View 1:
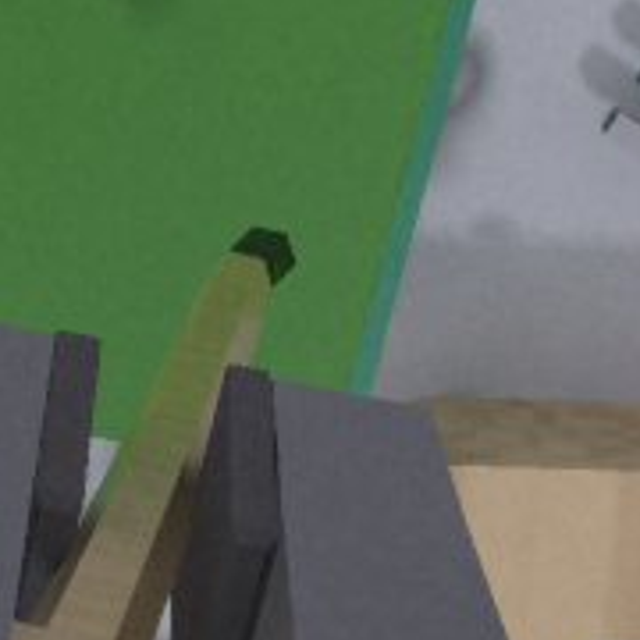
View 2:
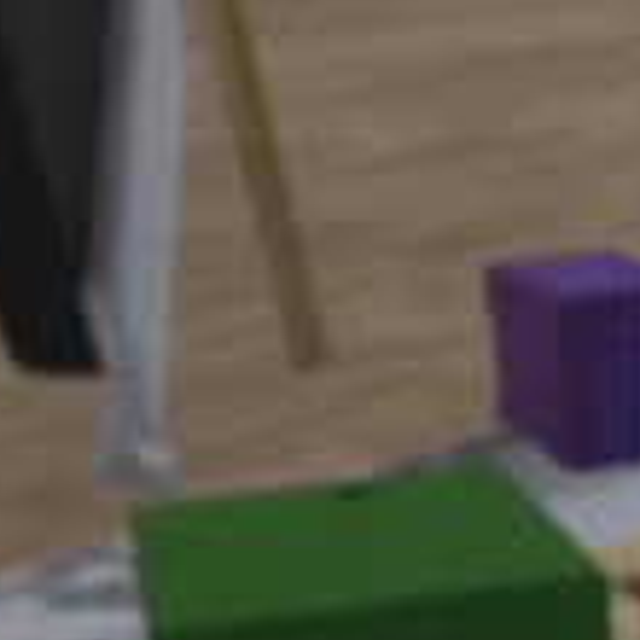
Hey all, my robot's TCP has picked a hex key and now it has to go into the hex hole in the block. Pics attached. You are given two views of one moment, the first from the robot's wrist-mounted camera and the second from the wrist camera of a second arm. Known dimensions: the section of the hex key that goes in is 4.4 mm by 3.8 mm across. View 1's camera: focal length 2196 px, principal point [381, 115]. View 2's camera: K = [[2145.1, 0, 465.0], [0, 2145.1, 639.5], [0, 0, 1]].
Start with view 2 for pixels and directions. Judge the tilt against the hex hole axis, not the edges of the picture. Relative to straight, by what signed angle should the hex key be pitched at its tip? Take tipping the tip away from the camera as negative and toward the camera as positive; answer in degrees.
+7°

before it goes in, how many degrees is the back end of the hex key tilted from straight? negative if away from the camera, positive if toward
+7°

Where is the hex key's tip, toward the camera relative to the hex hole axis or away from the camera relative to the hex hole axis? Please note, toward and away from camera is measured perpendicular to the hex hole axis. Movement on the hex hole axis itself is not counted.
toward

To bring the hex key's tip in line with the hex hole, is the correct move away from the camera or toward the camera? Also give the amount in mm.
away, 2 mm

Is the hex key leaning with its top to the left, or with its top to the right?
Top to the left

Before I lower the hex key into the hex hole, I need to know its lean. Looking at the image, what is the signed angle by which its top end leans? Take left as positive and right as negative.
8°
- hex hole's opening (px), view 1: [263, 257]
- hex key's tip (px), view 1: [240, 283]
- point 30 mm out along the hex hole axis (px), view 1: [262, 434]
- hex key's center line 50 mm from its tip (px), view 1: [143, 509]
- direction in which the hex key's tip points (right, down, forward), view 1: [0.02, -0.11, 0.99]
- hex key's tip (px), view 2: [312, 365]
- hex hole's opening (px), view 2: [353, 495]
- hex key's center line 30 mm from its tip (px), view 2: [232, 55]
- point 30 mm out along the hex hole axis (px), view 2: [320, 190]
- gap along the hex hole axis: 14 mm
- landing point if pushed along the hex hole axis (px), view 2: [327, 503]
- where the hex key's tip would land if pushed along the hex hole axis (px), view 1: [242, 213]
